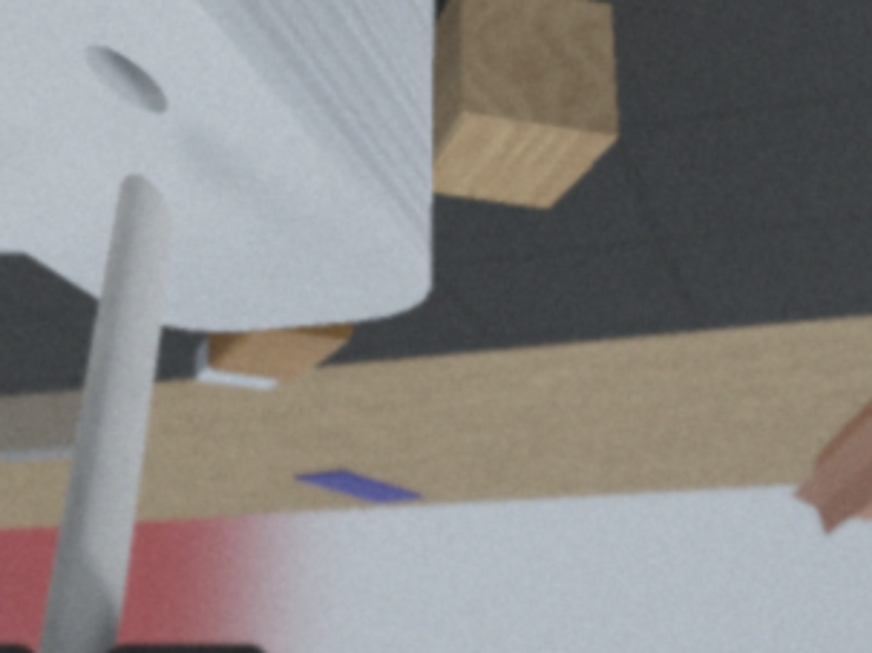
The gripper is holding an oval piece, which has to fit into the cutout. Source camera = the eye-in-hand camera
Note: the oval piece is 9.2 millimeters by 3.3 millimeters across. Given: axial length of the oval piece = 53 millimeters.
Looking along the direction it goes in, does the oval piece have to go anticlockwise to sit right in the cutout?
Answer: Yes
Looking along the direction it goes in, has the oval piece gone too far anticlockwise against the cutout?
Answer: No
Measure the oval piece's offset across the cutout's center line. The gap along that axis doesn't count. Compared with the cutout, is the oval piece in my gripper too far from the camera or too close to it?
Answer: It's too far from the camera.
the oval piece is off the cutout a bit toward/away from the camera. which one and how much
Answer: away, 4 mm
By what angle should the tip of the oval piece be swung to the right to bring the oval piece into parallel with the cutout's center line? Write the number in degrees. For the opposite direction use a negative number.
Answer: -2
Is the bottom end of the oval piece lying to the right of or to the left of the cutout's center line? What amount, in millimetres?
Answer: 2 mm right
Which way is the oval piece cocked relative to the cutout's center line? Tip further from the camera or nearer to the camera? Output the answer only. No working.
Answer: Further
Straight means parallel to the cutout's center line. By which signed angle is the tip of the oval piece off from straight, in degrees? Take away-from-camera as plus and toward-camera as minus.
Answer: +14°
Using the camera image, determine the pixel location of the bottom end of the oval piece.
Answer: [146, 216]
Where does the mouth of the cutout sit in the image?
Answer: [127, 80]
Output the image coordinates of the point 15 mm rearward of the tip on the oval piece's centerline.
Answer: [116, 411]
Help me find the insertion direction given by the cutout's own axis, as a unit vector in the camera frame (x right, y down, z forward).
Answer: [0.01, -0.92, 0.39]
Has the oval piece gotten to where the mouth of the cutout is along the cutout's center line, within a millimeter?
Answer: No
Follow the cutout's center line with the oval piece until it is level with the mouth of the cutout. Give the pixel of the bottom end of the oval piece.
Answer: [157, 110]
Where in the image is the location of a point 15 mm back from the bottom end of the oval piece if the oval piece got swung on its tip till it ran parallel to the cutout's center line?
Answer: [123, 433]
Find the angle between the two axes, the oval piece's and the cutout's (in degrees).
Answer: 14
